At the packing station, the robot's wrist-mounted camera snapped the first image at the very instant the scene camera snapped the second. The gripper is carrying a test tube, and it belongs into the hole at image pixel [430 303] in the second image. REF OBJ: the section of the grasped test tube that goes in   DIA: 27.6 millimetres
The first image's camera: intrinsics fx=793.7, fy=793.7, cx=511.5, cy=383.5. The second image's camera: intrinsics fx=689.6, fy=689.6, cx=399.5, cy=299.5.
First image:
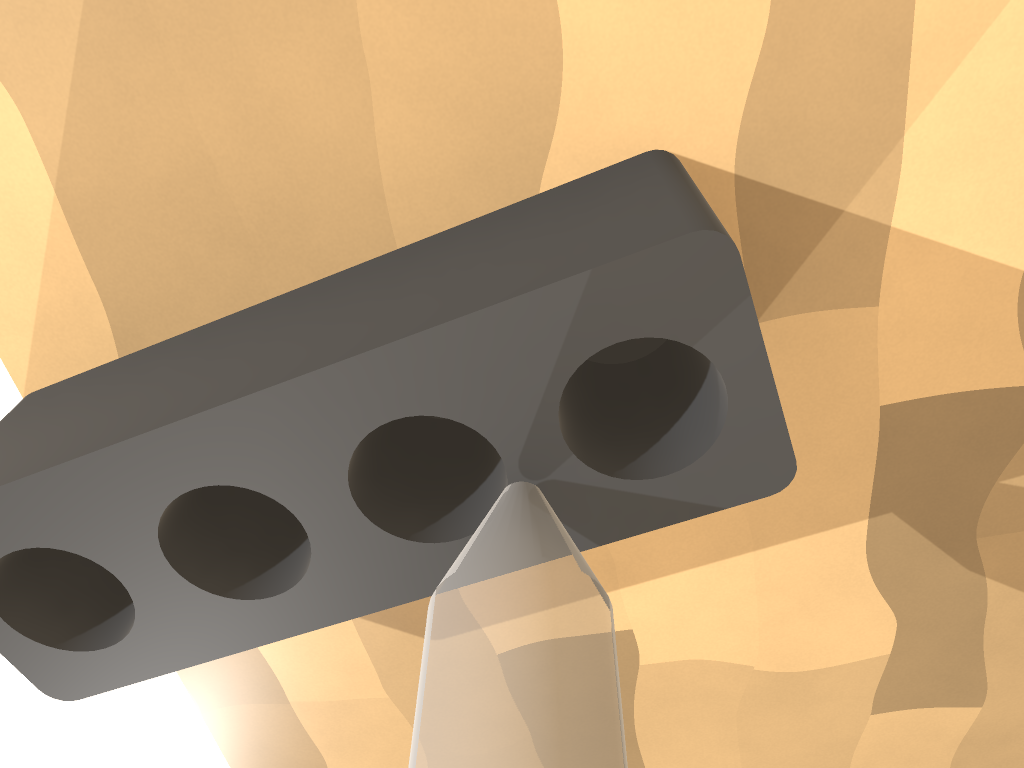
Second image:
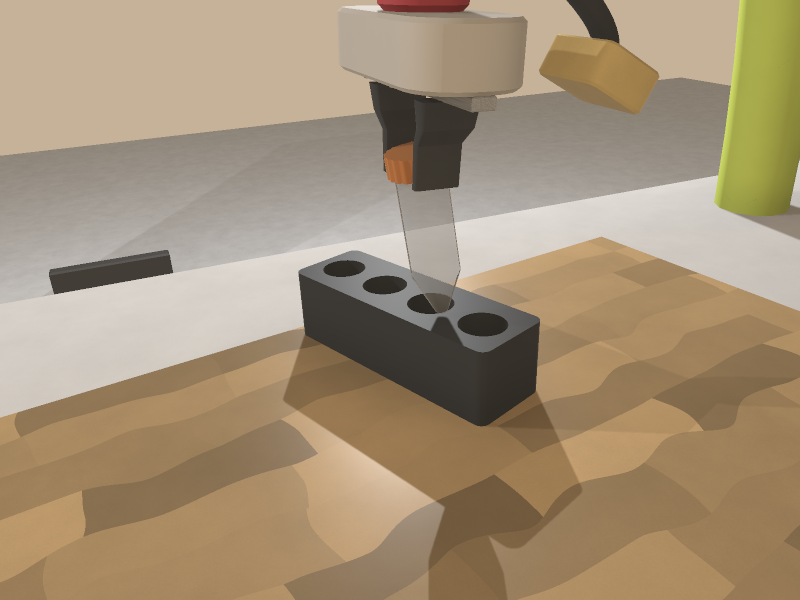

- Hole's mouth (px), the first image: (427, 482)
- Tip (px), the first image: (522, 495)
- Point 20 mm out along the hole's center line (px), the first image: (415, 562)
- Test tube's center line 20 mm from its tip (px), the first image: (520, 590)
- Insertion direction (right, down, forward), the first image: [0.01, -0.51, 0.86]
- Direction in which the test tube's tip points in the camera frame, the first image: [0.02, -0.62, 0.79]
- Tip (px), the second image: (441, 310)
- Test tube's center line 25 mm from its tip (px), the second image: (435, 271)
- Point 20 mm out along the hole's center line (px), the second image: (430, 272)
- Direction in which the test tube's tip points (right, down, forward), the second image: [0.16, 0.87, 0.46]
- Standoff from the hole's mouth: 2.8 mm
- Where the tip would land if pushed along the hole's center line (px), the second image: (441, 314)
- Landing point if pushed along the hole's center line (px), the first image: (522, 485)

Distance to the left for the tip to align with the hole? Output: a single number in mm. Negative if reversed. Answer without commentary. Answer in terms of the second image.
6.4

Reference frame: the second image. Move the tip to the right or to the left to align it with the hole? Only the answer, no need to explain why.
Left

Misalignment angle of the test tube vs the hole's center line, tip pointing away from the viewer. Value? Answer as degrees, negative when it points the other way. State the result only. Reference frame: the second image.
2

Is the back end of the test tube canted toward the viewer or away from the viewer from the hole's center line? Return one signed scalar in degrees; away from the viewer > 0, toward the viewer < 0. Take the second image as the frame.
-2

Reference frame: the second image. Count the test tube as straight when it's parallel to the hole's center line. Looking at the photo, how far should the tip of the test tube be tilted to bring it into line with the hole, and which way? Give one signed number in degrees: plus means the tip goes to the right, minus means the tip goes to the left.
-7°

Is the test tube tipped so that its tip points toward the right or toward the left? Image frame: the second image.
Its tip points toward the right.

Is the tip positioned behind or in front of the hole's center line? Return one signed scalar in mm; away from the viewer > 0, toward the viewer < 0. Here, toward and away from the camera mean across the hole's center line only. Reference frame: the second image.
-15.4

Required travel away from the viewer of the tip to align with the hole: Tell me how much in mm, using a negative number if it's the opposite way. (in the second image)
15.4

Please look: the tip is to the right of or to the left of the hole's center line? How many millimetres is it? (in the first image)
16.6 mm right

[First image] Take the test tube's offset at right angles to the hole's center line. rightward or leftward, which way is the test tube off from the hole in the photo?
rightward
